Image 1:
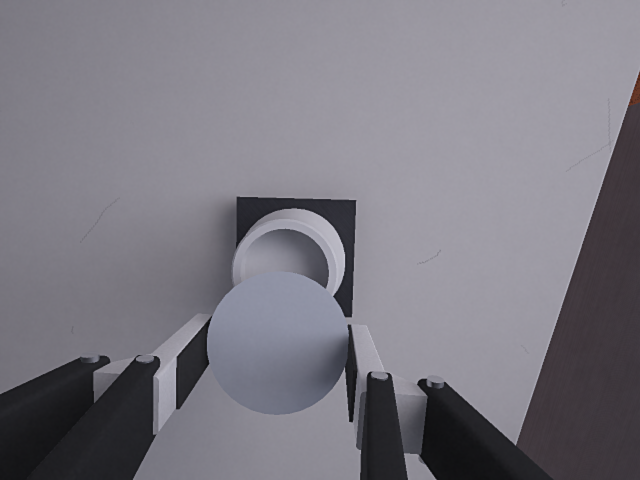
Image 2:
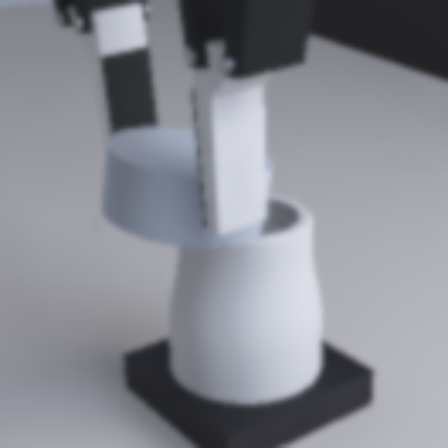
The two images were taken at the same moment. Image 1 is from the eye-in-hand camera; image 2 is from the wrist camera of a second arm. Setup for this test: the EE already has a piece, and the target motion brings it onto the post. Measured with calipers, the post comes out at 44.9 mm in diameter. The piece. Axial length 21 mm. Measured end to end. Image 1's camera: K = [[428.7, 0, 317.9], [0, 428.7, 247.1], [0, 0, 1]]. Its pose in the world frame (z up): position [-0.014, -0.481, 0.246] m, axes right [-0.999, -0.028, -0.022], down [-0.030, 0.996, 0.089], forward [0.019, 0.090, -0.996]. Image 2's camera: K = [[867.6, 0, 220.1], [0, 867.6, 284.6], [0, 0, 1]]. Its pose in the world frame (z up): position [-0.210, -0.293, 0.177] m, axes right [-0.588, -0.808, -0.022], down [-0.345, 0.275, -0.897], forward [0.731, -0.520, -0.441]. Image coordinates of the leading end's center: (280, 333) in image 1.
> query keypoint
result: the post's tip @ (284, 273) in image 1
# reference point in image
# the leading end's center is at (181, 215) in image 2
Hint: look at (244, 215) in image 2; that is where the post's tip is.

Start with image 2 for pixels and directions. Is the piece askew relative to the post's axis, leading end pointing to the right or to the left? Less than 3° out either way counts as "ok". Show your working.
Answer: Leading end at (181, 215)
20 mm back along its center line: (190, 154)
If it were straight, that would be at (179, 154)
The difference has a component of 10.8 px to the right
At about 3.29 px/mm, that's 10.8 / 3.29 = 3.3 mm
Its back end leans asin(3.3 / 20) = 9° that way, so its leading end points to the left
=> left

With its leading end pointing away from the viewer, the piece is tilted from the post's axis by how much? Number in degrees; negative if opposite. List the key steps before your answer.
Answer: If it were straight, the piece would be seen about 68° from end-on
It's seen about 70° from end-on
Its back end leans 70 - 68 = 2° away from the viewer, so its leading end points toward the viewer
=> -2

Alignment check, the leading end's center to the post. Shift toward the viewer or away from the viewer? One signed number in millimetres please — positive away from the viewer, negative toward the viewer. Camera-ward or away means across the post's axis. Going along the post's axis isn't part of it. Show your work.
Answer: Leading end at (181, 215), post at (244, 215)
Gap along the axis ≈ 5.7 mm
Pushed straight on, it lands at (182, 232)
Its miss has a component of 15.6 px toward the viewer
Scale that way ≈ 1.17 px/mm
Offset = 15.6 / 1.17 = 13.3 mm
=> +13.3
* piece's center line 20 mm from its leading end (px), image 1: (278, 342)
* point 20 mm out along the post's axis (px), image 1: (279, 281)
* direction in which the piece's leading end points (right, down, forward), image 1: [-0.06, 0.05, 1.00]
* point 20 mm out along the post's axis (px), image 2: (243, 157)
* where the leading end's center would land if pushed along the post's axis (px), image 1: (281, 330)
